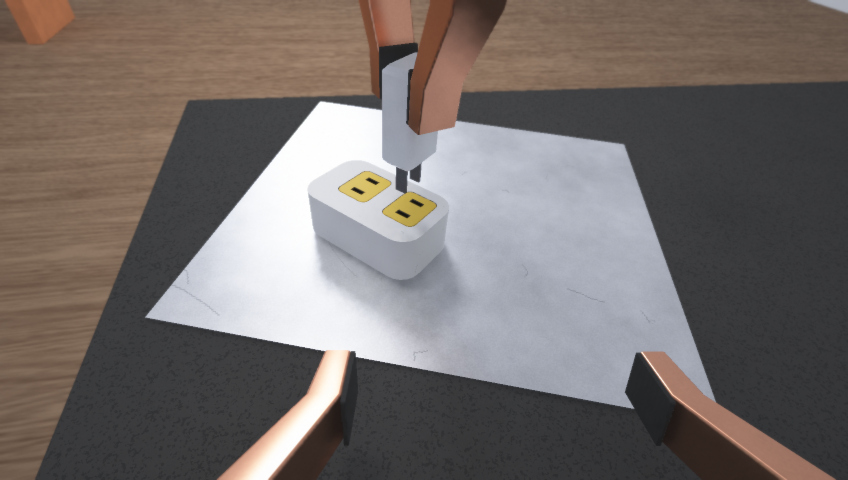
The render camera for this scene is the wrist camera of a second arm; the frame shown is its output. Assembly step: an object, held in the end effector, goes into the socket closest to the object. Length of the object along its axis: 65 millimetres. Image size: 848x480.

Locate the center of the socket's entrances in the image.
[409, 208]
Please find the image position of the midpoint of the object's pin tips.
[408, 185]
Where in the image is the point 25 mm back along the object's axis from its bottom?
[410, 144]
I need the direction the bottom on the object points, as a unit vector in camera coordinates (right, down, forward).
[-0.07, 0.74, 0.67]
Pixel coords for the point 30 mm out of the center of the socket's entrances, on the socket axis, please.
[412, 161]
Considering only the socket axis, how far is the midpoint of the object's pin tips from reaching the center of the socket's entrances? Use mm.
14 mm
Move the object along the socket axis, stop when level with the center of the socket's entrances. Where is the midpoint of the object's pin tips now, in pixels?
[407, 206]
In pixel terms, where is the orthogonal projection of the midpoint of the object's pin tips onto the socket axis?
[411, 187]
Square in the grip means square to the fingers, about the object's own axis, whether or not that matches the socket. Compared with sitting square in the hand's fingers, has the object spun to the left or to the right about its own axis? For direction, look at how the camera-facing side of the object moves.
Right
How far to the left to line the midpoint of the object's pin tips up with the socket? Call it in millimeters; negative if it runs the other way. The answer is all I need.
-2
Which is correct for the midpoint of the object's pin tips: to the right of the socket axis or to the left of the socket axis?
Left
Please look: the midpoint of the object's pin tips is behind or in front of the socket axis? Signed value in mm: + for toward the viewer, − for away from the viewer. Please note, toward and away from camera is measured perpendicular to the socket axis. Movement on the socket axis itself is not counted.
-1
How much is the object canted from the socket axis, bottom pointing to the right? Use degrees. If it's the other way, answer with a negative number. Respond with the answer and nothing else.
0
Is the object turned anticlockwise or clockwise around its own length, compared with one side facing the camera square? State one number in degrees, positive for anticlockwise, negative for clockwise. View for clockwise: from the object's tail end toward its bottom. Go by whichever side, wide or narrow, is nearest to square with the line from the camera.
-33
